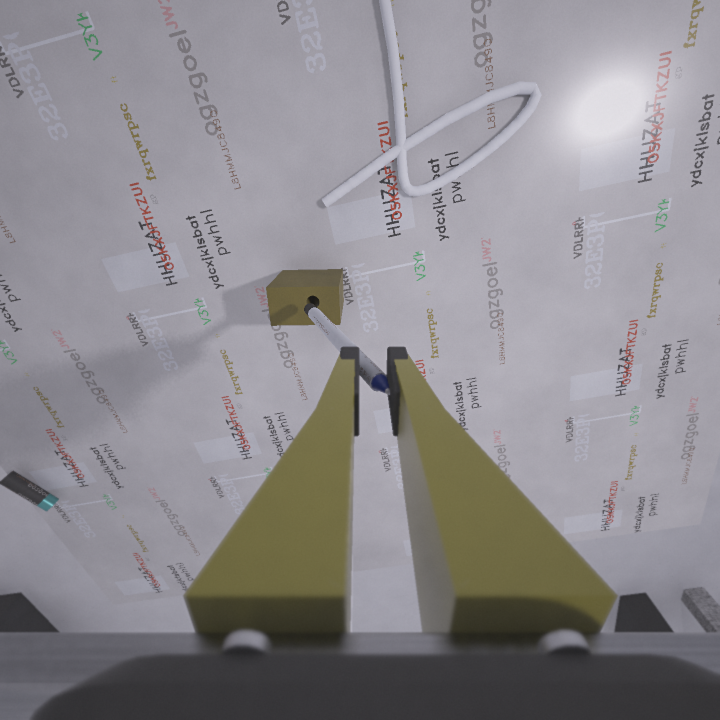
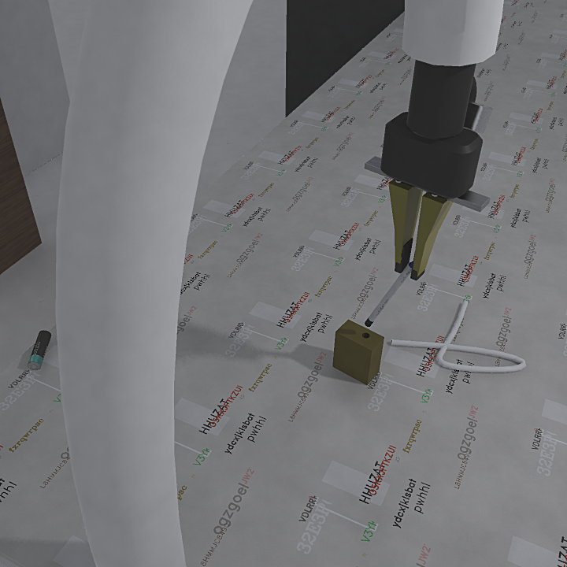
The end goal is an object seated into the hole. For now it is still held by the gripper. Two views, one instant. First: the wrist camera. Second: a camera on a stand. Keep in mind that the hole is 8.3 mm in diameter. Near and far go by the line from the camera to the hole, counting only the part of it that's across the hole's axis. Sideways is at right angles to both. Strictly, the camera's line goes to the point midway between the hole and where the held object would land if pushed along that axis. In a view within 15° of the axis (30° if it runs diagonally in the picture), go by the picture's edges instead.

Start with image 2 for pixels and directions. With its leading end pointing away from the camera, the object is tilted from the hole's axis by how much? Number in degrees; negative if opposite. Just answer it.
+9

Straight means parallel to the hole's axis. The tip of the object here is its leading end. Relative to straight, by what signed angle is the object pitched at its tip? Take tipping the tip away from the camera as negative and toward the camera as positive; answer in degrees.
-9°

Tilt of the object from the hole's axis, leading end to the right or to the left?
Left

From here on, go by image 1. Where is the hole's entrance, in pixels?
(313, 302)

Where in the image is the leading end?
(309, 308)

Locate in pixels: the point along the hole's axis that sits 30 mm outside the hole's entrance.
(306, 317)

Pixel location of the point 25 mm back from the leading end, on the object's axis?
(320, 320)

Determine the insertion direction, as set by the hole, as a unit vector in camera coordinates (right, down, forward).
[0.00, -0.43, 0.90]

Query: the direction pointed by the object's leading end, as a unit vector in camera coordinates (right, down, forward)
[-0.36, -0.37, 0.86]

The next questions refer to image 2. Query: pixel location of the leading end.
(367, 324)

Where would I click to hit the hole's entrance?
(365, 335)

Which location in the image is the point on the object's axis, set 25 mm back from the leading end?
(377, 311)

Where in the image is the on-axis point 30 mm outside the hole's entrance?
(368, 314)

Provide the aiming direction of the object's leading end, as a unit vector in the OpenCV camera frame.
[-0.31, 0.58, 0.75]

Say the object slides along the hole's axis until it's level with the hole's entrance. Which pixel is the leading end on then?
(366, 335)

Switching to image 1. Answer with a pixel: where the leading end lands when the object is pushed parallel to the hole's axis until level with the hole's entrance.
(312, 301)
